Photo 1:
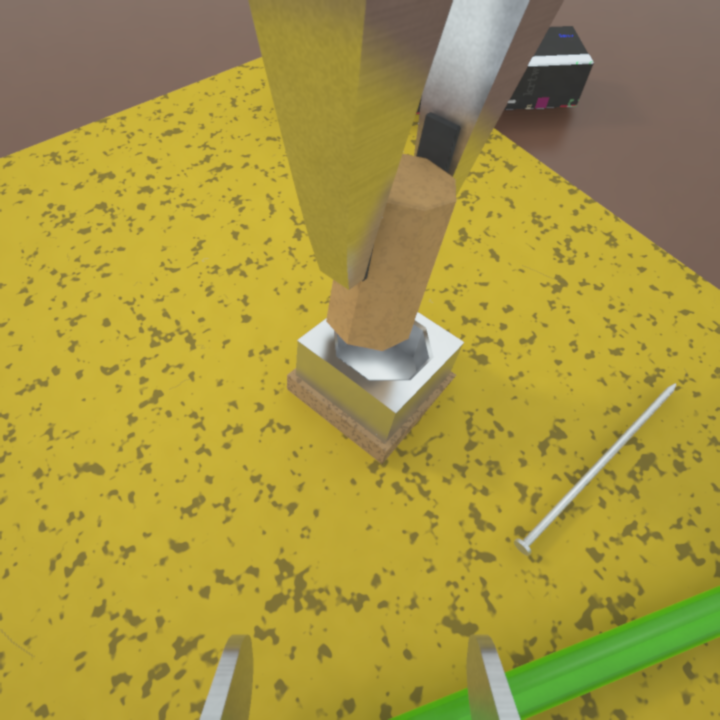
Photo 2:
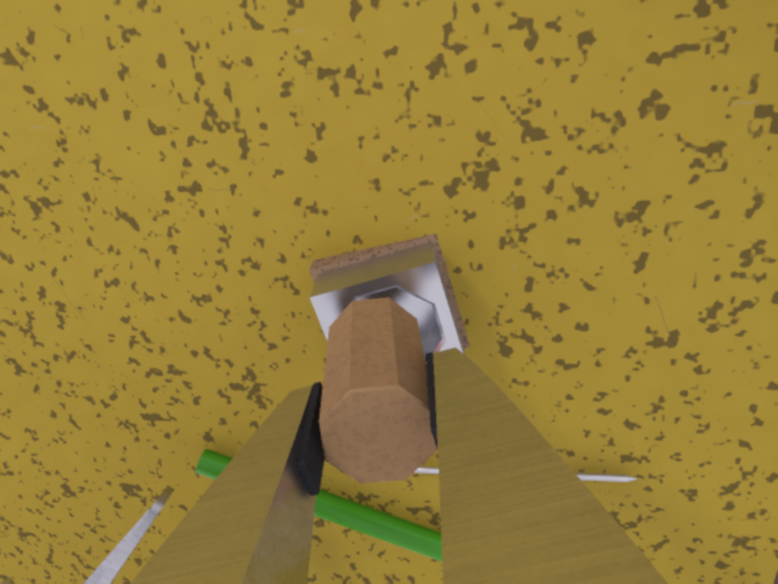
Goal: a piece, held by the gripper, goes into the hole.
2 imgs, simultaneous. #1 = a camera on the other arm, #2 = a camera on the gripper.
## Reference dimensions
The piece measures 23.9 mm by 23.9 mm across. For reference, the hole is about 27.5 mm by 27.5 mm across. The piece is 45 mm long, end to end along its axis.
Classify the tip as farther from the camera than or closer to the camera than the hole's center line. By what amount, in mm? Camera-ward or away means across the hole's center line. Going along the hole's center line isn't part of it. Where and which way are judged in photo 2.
3 mm closer
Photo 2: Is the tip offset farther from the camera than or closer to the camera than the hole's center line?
Closer
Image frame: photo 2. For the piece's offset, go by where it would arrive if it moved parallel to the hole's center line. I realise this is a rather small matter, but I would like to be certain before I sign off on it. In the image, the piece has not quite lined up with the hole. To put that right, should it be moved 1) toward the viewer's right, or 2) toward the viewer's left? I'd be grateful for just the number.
1
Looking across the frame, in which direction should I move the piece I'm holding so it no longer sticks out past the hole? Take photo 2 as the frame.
To the right.
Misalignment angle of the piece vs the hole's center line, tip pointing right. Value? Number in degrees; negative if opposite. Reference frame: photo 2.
-3
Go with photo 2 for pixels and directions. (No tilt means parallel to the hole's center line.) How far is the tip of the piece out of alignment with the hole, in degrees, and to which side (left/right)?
3 degrees, left
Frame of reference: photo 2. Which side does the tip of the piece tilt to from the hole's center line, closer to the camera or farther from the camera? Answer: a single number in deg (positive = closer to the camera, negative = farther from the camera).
-1
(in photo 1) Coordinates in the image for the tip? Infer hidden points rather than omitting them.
x=368, y=319
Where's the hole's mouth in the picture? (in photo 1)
x=383, y=341
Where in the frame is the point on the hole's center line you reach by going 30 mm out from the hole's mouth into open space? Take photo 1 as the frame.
x=403, y=264
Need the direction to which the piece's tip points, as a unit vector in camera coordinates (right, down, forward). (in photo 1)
[-0.17, 0.66, 0.73]
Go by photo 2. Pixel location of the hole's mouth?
x=391, y=335
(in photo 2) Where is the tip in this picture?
x=374, y=338
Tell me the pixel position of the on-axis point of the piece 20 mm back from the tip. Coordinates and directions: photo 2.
x=376, y=376
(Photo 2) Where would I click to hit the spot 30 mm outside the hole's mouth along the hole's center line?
x=389, y=394
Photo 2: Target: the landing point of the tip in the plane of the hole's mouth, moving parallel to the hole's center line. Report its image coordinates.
x=375, y=324
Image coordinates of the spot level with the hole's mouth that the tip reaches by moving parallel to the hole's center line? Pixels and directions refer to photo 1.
x=364, y=338
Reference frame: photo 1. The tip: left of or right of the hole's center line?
Left
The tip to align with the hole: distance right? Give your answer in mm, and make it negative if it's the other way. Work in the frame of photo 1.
6
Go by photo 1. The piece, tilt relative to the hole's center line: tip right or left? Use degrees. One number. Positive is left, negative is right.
1
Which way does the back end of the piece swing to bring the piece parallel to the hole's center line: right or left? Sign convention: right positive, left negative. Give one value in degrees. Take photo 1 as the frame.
-1
